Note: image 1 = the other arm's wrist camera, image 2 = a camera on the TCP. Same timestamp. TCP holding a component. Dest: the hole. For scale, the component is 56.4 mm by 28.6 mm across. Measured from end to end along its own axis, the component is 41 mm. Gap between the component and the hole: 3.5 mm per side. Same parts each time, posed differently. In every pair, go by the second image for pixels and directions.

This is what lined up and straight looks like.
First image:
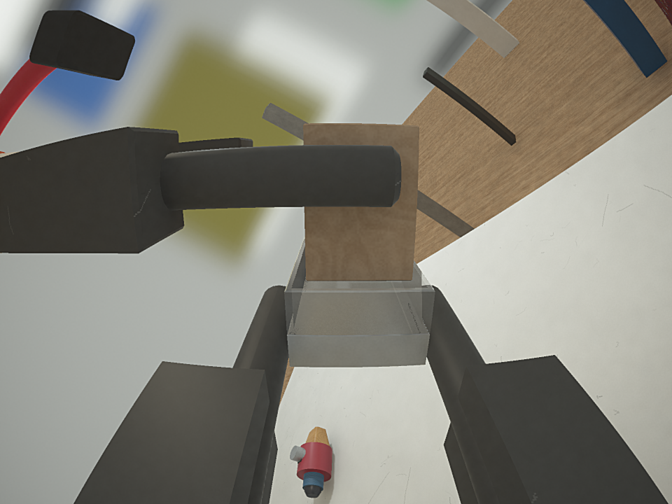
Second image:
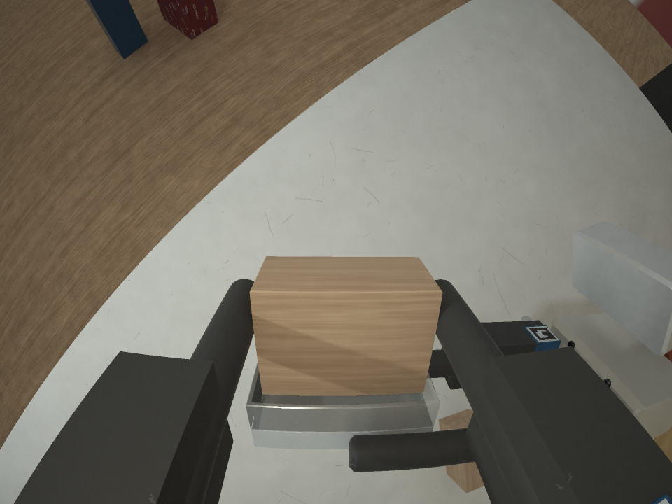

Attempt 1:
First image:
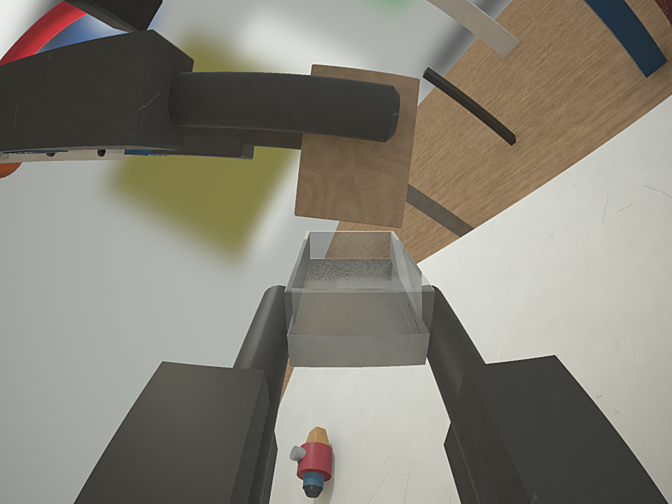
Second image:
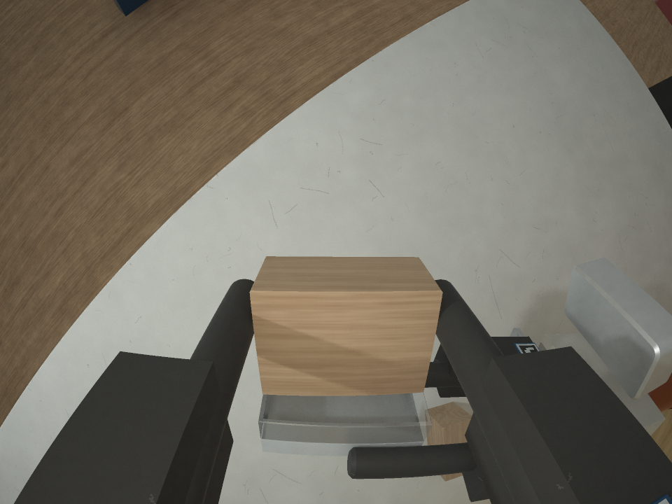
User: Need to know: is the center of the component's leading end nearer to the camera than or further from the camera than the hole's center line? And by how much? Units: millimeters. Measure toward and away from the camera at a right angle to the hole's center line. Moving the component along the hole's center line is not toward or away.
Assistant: nearer, 3.5 mm
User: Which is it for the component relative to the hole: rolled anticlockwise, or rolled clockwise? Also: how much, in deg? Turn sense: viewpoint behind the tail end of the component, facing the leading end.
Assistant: clockwise, 0.1°
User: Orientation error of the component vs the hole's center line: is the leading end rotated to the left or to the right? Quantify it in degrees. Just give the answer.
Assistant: right, 4.4°
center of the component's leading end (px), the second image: [342, 370]
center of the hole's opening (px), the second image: [345, 388]

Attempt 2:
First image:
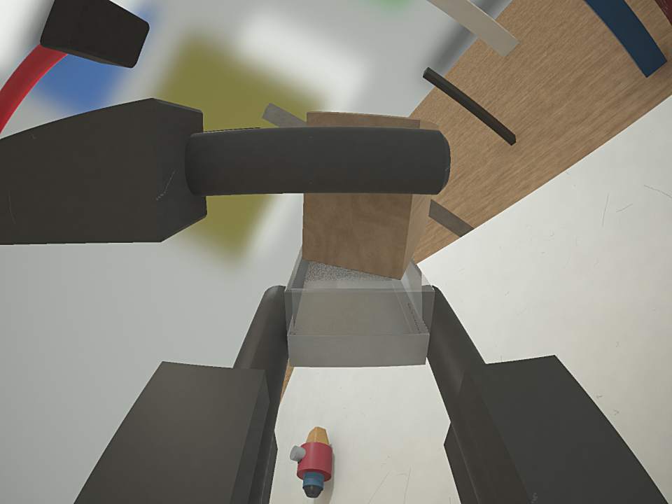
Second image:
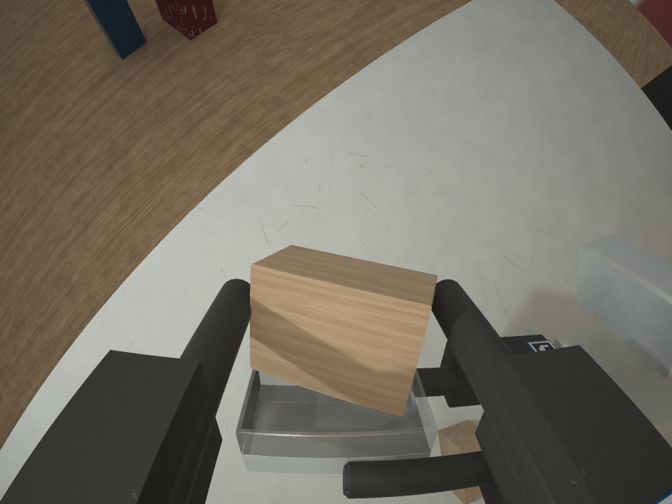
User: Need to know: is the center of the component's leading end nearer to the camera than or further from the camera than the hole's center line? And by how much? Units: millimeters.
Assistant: further, 7.6 mm
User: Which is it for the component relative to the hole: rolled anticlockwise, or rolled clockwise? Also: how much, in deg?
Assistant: clockwise, 21.3°
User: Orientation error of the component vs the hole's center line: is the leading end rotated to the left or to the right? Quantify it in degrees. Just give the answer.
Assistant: left, 5.3°
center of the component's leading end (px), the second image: [335, 372]
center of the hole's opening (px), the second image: [336, 395]
